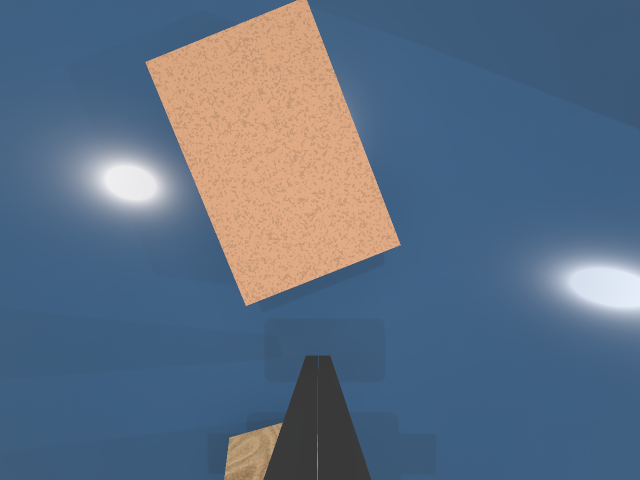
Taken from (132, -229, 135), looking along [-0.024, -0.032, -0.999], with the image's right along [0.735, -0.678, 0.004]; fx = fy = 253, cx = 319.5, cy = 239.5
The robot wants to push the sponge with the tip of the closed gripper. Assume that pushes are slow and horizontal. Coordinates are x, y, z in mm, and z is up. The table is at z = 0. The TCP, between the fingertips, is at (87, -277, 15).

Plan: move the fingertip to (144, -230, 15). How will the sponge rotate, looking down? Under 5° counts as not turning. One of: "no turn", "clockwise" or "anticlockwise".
anticlockwise

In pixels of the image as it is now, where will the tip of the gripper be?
(340, 213)
